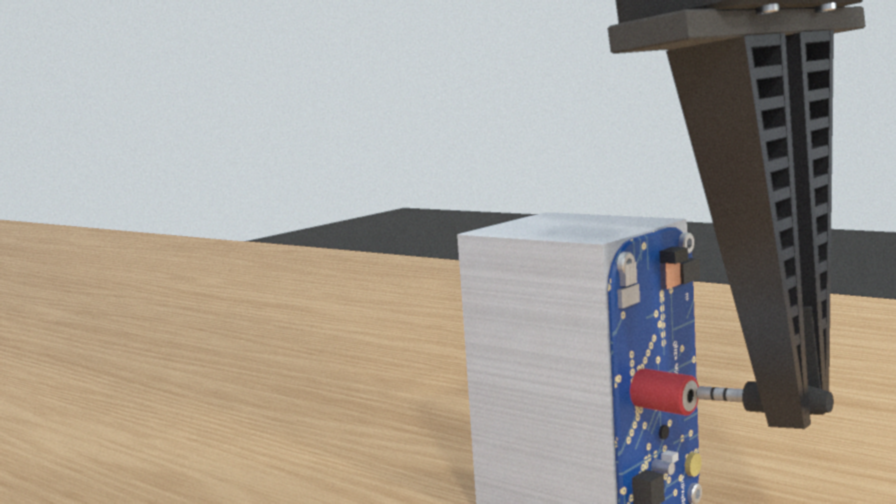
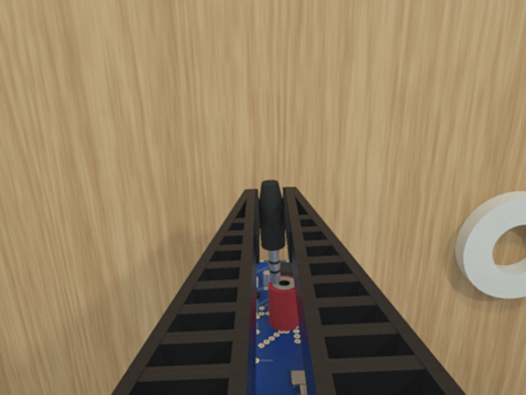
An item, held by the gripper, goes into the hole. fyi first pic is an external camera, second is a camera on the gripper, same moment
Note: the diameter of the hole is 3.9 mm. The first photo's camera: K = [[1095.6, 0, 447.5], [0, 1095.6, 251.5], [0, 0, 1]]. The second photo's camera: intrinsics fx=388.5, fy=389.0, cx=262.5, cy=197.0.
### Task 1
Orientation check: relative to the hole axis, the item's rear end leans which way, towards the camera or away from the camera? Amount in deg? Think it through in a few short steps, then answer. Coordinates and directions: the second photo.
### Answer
If it were straight, the item would be seen about 59° from end-on
It's seen about 55° from end-on
Its rear end leans 59 - 55 = 4° towards the camera, so its tip points away from the camera
Answer: Towards, 4°
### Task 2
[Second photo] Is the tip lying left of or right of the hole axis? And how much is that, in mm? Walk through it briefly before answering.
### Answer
Tip at (275,281), hole at (284,283)
Gap along the axis ≈ 0.7 mm
Pushed straight in, it lands at (275,283)
Its miss has a component of 8.8 px left
Scale that way ≈ 3.03 px/mm
Offset = 8.8 / 3.03 = 2.9 mm
Answer: Left, 2.9 mm
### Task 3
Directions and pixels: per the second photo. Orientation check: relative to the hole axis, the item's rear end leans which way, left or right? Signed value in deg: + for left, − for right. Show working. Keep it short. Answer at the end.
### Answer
Tip at (275,281)
30 mm back along its center line: (270,197)
If it were straight, that would be at (274,195)
The difference has a component of 3.4 px left
At about 3.32 px/mm, that's 3.4 / 3.32 = 1.0 mm
Its rear end leans asin(1.0 / 30) = 2° that way, so its tip points right
Answer: 2
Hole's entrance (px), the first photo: (690,395)
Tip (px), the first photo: (698,392)
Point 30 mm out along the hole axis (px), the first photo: (800,414)
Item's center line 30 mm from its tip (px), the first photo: (810,400)
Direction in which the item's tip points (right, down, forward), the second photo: [0.06, 0.92, 0.39]
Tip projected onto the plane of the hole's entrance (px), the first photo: (695,392)
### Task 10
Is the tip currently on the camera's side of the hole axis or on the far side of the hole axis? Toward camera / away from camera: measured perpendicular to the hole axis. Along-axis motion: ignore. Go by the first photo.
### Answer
Far side
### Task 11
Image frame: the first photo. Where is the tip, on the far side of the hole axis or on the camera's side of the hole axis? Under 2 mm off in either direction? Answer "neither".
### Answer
Far side
